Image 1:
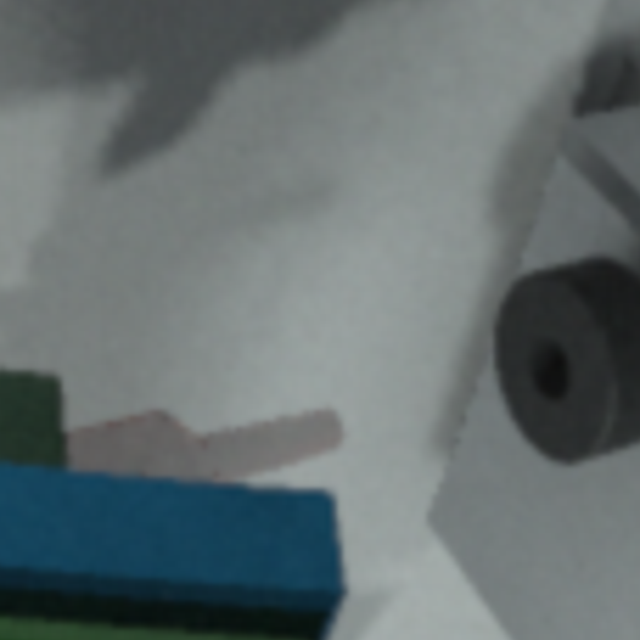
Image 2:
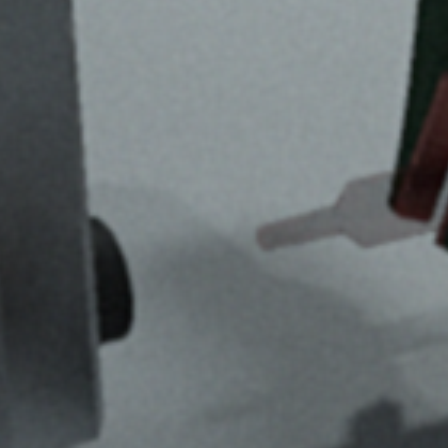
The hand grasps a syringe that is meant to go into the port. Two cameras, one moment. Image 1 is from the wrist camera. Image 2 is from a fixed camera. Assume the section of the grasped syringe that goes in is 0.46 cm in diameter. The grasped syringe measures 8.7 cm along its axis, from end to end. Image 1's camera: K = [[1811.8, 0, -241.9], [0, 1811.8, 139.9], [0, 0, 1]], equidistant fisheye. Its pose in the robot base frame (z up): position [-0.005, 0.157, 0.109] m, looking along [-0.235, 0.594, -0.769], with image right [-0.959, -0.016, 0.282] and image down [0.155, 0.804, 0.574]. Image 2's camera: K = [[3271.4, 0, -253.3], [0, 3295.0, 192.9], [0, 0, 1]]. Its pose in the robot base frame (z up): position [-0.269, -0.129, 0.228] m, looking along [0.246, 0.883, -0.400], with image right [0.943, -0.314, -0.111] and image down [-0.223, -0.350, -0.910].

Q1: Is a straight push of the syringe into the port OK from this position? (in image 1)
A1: Yes. It's lined up and straight, so guide it straight in.
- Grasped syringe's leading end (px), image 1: [332, 429]
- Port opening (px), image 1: [549, 369]
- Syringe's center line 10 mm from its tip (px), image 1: [231, 455]
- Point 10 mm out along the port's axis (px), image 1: [463, 393]
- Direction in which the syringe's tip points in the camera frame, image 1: [0.96, -0.16, 0.24]
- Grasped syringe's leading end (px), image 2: [261, 238]
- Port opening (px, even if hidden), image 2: [109, 277]
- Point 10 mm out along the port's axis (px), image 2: [172, 261]
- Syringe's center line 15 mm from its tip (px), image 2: [354, 215]
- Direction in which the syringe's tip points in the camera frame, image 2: [-0.94, 0.22, -0.25]
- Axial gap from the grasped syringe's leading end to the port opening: 24.1 mm
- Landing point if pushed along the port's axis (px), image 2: [109, 277]
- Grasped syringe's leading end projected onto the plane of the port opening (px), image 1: [549, 369]
